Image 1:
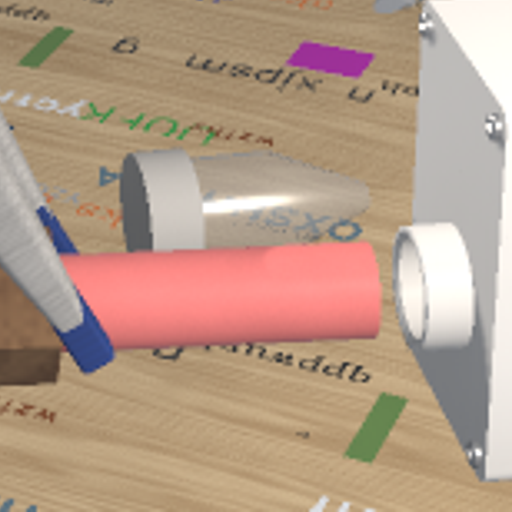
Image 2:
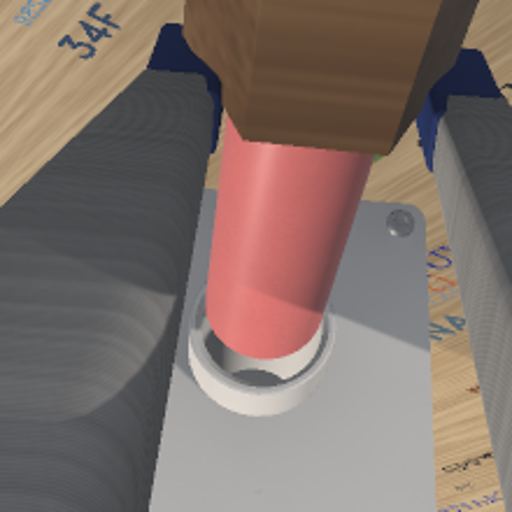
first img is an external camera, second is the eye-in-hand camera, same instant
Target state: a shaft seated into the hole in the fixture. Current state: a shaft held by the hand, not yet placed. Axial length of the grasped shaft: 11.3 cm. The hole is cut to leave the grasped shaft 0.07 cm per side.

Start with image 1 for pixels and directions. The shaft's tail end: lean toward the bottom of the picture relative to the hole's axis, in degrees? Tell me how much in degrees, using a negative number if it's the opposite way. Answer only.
-1
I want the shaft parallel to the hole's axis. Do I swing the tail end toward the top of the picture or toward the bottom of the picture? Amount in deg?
1° down
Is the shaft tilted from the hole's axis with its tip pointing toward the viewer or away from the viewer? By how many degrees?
2° toward
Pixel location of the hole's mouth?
(408, 288)
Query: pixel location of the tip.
(370, 289)
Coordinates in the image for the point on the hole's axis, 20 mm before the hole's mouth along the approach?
(320, 294)
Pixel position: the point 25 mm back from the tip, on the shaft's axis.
(258, 295)
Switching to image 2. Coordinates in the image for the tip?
(264, 303)
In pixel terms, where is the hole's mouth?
(262, 322)
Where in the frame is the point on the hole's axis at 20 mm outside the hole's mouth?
(268, 271)
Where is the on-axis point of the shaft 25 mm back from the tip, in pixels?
(280, 233)
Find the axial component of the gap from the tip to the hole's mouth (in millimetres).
8.7
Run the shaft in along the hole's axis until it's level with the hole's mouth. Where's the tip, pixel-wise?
(262, 324)
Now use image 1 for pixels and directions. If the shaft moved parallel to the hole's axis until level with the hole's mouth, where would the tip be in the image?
(408, 287)
